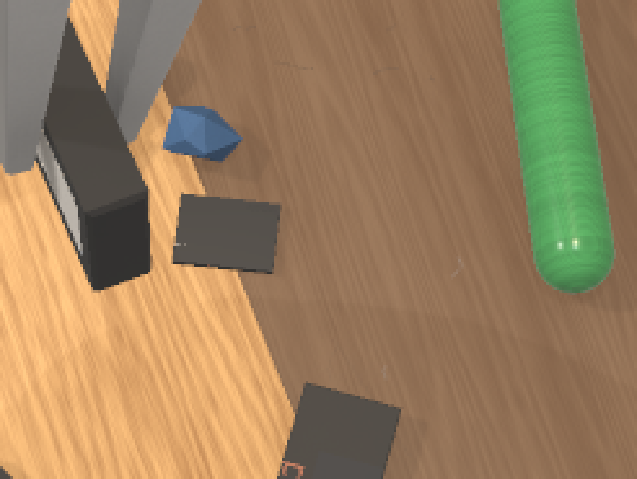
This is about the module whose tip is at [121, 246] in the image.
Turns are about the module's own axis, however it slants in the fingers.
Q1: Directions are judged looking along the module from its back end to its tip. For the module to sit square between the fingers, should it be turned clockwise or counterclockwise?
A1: Counterclockwise
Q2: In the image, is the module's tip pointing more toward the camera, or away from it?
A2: Toward
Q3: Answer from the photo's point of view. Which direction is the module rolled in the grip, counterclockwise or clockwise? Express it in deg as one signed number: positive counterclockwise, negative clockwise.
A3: +10
